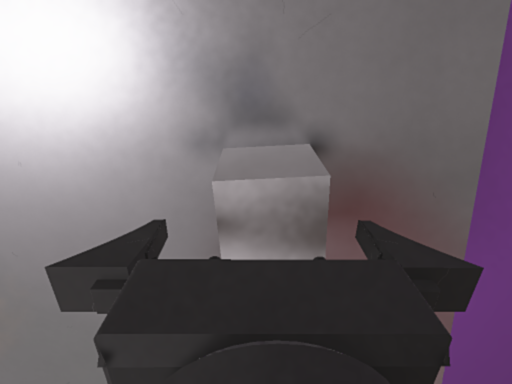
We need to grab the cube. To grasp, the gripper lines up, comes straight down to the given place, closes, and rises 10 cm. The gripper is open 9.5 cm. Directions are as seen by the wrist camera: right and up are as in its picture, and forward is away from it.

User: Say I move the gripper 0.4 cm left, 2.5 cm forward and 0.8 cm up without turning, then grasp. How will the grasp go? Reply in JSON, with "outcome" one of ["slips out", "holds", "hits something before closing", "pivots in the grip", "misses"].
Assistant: {"outcome": "holds"}

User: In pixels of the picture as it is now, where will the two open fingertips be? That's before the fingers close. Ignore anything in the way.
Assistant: (173, 209) and (334, 209)

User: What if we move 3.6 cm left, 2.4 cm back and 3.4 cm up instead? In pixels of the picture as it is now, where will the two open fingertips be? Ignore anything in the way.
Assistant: (64, 154) and (291, 155)

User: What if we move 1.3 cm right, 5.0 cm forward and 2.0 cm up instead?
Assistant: (209, 189) and (349, 190)

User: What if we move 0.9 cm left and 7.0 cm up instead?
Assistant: (148, 88) and (337, 90)
